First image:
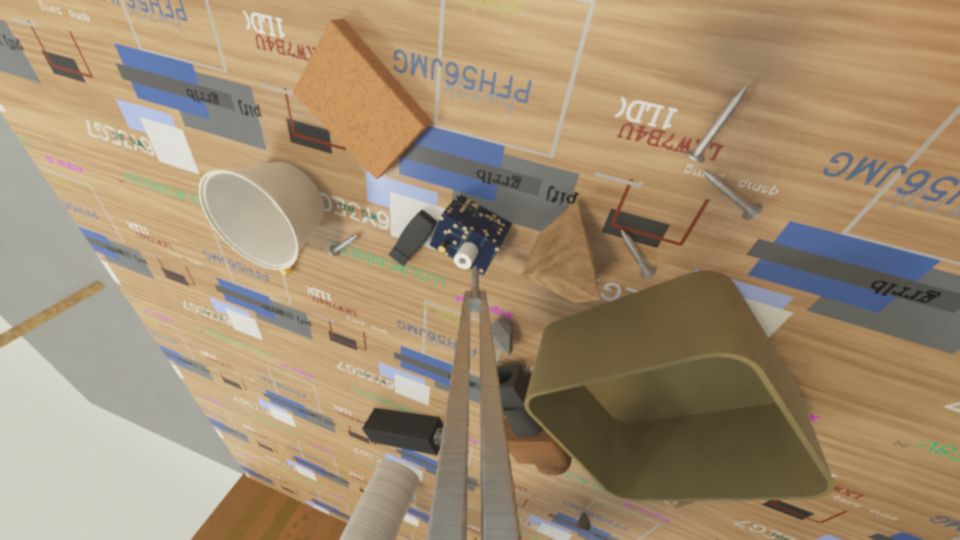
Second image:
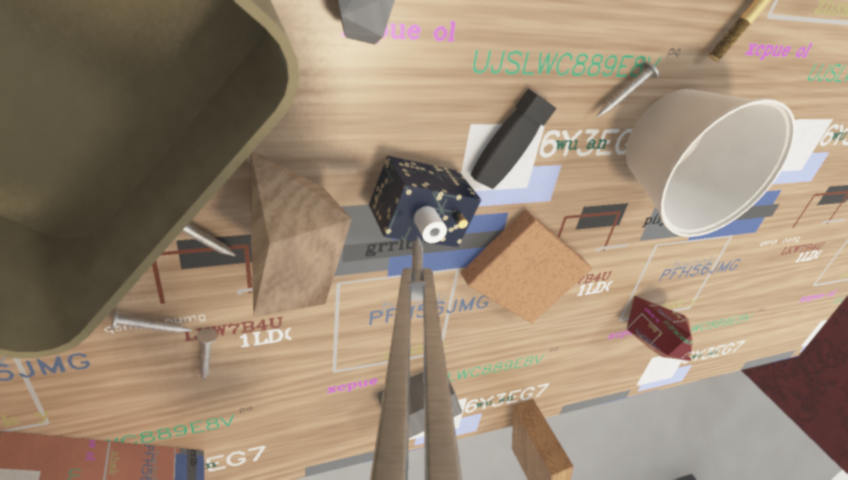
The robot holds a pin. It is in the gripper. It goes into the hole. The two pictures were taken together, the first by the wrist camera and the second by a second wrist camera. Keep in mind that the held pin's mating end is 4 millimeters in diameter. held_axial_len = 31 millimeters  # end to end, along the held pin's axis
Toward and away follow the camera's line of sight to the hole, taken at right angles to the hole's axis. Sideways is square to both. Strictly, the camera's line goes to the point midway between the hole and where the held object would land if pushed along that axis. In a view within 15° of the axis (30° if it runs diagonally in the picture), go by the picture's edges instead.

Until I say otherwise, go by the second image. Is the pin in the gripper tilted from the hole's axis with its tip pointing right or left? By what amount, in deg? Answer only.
right, 17.2°
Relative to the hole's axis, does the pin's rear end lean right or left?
left
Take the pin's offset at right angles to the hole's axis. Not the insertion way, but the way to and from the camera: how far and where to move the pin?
3.4 mm farther from the camera
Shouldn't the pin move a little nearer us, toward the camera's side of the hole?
No
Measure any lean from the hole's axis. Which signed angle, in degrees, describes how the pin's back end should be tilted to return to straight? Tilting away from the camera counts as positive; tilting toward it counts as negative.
+7.8°
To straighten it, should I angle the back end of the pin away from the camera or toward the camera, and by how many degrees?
Away from the camera, 7.8 degrees
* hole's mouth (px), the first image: (462, 261)
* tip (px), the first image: (475, 265)
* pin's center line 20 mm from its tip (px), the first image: (475, 290)
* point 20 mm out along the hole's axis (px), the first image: (448, 284)
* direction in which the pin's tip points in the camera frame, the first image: [-0.01, -0.62, 0.79]
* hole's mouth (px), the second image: (434, 232)
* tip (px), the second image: (417, 236)
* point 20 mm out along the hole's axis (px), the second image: (454, 264)
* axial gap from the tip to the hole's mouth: 0.5 mm
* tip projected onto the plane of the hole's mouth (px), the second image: (417, 235)
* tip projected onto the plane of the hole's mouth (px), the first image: (475, 264)
